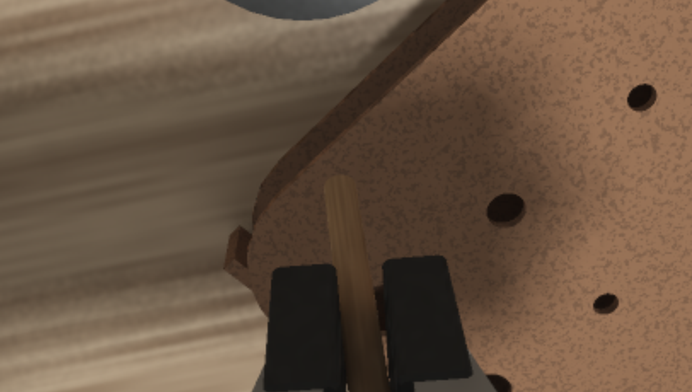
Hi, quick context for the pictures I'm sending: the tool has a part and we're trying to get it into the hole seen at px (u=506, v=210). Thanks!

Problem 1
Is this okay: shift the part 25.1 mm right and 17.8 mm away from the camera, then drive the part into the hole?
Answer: No. Tilt the part's back end 17 degrees towards the camera, pivoting on its leading end. Then make that move, and push it straight in.
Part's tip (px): (339, 185)
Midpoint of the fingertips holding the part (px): (363, 318)
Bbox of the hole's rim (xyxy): [486, 193, 526, 227]
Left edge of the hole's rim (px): (487, 216)
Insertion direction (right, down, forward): [-0.04, -0.41, 0.91]
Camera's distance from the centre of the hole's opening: 13.1 cm
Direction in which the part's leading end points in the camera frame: [-0.10, -0.65, 0.76]
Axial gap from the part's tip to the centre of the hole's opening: 7.0 mm
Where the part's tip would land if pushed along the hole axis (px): (337, 165)
